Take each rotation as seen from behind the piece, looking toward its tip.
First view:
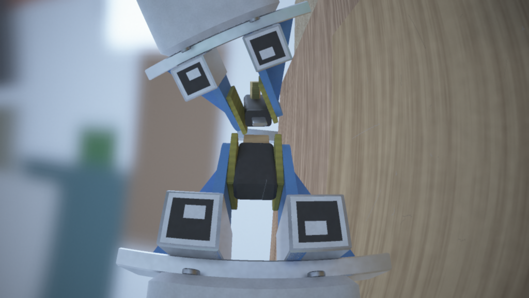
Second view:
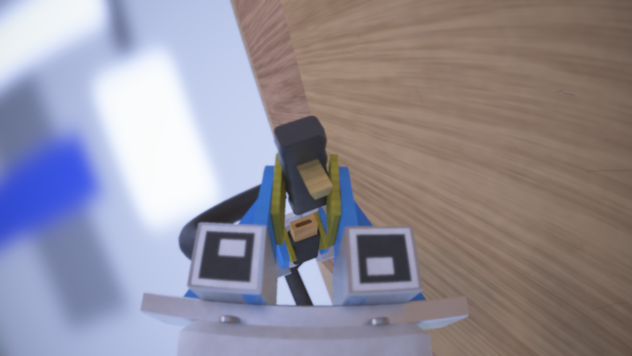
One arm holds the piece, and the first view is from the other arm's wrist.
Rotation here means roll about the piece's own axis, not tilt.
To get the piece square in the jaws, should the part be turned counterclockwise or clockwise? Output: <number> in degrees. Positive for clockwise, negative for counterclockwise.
+22

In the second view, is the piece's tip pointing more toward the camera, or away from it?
Away

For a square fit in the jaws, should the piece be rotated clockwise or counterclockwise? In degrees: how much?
Clockwise, 22 deg
